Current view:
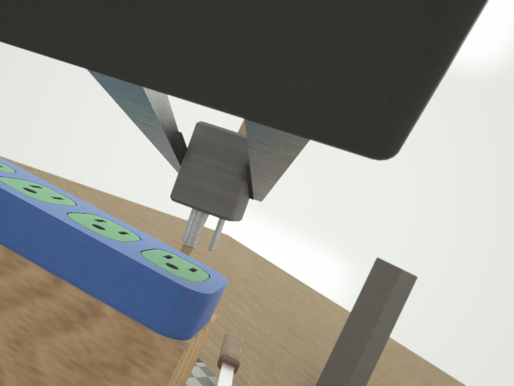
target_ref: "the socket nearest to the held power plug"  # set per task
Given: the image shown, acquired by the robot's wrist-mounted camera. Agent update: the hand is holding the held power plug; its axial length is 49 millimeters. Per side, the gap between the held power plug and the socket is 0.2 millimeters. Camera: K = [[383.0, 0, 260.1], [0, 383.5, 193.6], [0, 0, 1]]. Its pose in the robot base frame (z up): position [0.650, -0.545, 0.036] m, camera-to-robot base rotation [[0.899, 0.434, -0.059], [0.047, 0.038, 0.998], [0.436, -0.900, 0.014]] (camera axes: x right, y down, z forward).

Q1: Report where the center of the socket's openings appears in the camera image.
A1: (176, 264)

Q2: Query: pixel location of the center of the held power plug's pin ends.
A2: (194, 245)

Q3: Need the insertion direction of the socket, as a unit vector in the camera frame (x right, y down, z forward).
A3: [-0.44, 0.90, -0.01]

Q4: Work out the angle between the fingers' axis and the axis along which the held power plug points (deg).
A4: 68

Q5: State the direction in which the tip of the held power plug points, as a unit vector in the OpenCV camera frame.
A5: [-0.33, 0.94, -0.02]

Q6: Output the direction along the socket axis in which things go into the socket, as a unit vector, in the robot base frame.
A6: [0.00, 0.00, -1.00]

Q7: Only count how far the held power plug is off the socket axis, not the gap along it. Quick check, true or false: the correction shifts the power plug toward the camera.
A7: False

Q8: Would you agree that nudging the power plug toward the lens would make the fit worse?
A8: Yes

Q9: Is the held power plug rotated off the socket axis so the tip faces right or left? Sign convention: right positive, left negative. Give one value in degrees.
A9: 6

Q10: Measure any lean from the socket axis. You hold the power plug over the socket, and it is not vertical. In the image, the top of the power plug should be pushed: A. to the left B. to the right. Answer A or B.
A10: B

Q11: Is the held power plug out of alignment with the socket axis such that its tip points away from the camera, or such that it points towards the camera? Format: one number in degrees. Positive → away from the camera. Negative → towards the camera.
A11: -1

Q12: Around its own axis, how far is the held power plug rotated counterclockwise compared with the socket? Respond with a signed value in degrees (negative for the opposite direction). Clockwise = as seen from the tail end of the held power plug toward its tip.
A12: -1

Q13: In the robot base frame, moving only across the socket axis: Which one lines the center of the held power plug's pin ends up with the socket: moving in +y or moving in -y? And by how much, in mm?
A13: 4 mm +y

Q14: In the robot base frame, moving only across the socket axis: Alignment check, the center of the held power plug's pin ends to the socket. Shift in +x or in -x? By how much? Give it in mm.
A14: 4 mm -x
